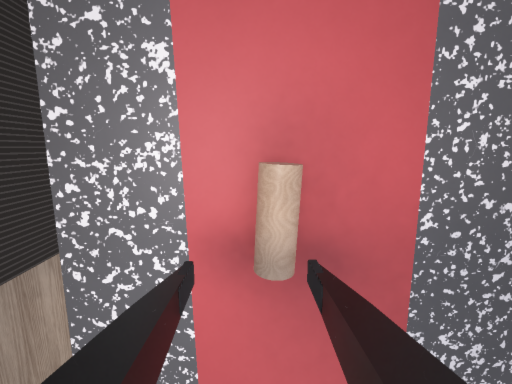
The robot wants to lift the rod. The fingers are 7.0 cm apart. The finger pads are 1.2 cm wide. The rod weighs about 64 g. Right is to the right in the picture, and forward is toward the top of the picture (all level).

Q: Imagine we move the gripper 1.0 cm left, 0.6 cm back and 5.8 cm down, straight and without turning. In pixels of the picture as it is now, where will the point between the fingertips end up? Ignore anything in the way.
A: (239, 243)

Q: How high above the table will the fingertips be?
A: 2.8 cm

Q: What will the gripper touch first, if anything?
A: The rod
